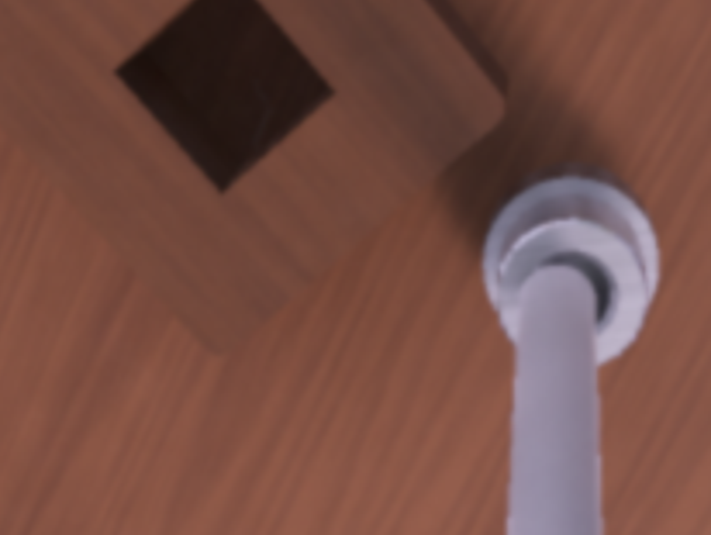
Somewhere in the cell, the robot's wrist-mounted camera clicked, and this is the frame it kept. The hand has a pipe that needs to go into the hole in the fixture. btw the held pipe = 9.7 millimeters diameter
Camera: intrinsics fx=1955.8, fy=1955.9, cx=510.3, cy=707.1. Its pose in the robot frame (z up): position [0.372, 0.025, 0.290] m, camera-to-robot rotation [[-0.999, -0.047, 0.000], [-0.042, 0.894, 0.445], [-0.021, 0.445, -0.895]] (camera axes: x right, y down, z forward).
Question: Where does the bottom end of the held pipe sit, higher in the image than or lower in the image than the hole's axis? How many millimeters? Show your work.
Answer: Leading end at (557, 301), hole at (571, 297)
Gap along the axis ≈ 2.3 mm
Pushed straight in, it lands at (557, 296)
Its miss has a component of 0.9 px toward the top of the picture
Scale that way ≈ 7.75 px/mm
Offset = 0.9 / 7.75 = 0.1 mm
Final answer: 0.1 mm higher

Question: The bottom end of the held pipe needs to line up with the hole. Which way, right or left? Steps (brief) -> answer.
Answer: Leading end at (557, 301), hole at (571, 297)
Gap along the axis ≈ 2.3 mm
Pushed straight in, it lands at (557, 296)
Its miss has a component of 14.6 px left
Scale that way ≈ 7.83 px/mm
Offset = 14.6 / 7.83 = 1.9 mm
Final answer: Right

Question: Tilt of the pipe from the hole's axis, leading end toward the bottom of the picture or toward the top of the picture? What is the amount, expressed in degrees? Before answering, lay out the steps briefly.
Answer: Leading end at (557, 301)
50 mm back along its center line: (555, 495)
If it were straight, that would be at (557, 426)
The difference has a component of 71.9 px toward the bottom of the picture
At about 9.08 px/mm, that's 71.9 / 9.08 = 7.9 mm
Its rear end leans asin(7.9 / 50) = 9° that way, so its leading end points toward the top of the picture
Final answer: 9° up

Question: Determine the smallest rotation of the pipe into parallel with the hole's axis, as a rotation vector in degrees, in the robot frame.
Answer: [9, 0, 0]

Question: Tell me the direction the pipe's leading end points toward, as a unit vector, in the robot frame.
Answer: [0.00, -0.16, -0.99]

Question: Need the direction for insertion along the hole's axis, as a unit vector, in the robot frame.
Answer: [0.00, 0.00, -1.00]
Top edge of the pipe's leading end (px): (557, 265)
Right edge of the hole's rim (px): (611, 297)
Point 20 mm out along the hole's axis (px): (572, 341)
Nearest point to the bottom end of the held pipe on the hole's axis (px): (571, 302)
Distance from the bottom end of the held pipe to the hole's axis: 1.9 mm
